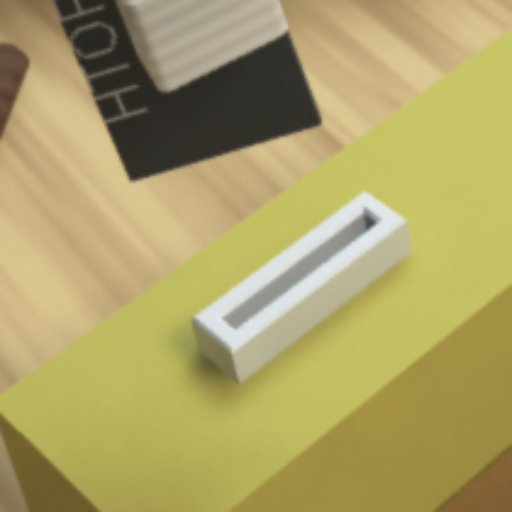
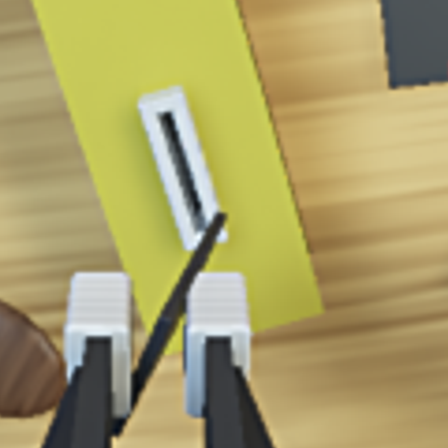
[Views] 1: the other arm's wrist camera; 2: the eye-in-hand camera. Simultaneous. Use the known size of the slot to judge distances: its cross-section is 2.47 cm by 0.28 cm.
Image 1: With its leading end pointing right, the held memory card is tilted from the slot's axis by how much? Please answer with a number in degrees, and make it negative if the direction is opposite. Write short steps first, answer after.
Leading end at (225, 150)
10 mm back along its center line: (197, 80)
If it were straight, that would be at (212, 87)
The difference has a component of 13.8 px left
At about 8.63 px/mm, that's 13.8 / 8.63 = 1.6 mm
Its back end leans asin(1.6 / 10) = 9° that way, so its leading end points right
Final answer: 9
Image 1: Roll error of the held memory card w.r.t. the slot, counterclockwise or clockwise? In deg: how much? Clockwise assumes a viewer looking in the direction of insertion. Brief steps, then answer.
Across its leading end, its midline runs from (131, 178) to (321, 121)
Matched to the slot, that would run from (147, 205) to (301, 97)
So it's rolled about 38° clockwise
Final answer: Clockwise, 38°
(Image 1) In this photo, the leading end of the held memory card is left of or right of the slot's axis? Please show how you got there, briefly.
Leading end at (225, 150), slot at (300, 267)
Gap along the axis ≈ 25.9 mm
Pushed straight in, it lands at (258, 298)
Its miss has a component of 47.9 px left
Scale that way ≈ 7.84 px/mm
Offset = 47.9 / 7.84 = 6.1 mm
Final answer: Left
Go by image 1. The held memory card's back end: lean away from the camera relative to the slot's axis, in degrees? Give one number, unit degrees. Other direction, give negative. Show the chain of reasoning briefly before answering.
If it were straight, the held memory card would be seen about 48° from end-on
It's seen about 62° from end-on
Its back end leans 62 - 48 = 14° away from the camera, so its leading end points toward the camera
Final answer: 14
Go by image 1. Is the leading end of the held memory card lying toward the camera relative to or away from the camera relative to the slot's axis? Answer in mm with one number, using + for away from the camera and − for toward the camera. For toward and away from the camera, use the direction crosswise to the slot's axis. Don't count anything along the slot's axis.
-3.9
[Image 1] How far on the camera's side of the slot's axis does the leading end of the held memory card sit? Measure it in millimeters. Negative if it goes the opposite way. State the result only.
3.9
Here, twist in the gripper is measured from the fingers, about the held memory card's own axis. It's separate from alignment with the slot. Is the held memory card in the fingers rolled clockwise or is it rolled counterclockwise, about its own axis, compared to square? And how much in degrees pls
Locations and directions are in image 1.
Clockwise, 20°
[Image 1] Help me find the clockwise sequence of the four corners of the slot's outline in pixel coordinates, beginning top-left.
(220, 315), (363, 209), (377, 219), (234, 327)
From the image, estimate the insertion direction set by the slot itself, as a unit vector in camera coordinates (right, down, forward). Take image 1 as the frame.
[0.14, 0.79, 0.60]
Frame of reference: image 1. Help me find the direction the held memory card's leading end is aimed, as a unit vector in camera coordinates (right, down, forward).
[0.33, 0.86, 0.39]
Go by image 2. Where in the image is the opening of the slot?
(183, 175)
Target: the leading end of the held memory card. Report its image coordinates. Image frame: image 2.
(197, 269)
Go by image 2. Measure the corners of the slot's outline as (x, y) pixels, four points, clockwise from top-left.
(156, 116), (171, 111), (209, 232), (195, 236)
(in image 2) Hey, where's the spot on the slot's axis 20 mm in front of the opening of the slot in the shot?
(184, 216)
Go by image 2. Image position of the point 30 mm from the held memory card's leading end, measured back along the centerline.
(141, 373)
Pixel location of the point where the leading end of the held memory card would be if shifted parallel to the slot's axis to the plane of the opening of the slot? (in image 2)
(195, 210)
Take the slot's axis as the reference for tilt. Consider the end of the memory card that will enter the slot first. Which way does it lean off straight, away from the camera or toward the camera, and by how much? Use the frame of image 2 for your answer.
Toward the camera, 5°
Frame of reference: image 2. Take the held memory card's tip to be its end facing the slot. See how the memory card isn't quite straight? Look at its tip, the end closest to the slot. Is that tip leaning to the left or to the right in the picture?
Right
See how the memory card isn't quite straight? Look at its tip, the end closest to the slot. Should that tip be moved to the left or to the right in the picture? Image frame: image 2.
Left
